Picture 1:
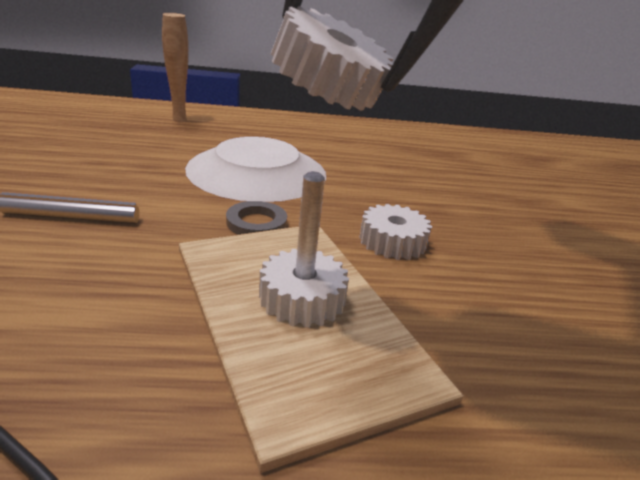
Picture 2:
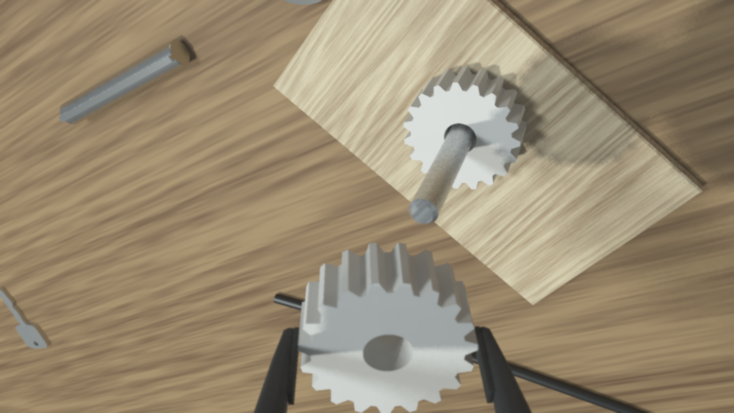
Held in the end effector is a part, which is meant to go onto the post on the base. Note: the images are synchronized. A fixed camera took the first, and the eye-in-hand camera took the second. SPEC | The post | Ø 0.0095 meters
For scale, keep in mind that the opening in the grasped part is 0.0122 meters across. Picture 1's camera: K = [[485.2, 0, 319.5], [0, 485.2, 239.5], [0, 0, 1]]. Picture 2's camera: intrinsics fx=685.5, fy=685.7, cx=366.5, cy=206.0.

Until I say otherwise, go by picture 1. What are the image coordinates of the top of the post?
(314, 174)
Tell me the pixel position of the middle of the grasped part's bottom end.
(324, 76)
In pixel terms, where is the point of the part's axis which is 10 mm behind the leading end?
(335, 52)
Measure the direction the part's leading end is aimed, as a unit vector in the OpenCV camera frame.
[-0.41, 0.70, 0.59]
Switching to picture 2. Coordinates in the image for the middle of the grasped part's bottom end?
(385, 309)
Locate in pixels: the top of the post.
(422, 214)
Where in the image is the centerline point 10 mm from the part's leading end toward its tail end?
(386, 336)
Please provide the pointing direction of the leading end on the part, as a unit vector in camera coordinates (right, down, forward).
[-0.02, -0.54, 0.84]
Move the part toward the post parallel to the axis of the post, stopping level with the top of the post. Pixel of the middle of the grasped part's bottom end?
(427, 222)
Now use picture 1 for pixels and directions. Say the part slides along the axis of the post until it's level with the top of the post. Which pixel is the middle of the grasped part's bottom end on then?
(314, 177)
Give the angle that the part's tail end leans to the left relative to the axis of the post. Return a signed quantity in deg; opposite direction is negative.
-19
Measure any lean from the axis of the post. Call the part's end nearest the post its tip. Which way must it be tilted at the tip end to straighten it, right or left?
right
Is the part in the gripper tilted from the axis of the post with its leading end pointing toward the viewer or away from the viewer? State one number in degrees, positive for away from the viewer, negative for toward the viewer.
8
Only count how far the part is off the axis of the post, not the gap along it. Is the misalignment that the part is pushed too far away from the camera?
No
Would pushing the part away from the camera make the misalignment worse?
No
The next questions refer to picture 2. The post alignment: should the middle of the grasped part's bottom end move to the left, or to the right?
left
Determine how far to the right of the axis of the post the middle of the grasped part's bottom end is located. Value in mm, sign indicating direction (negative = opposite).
2.5
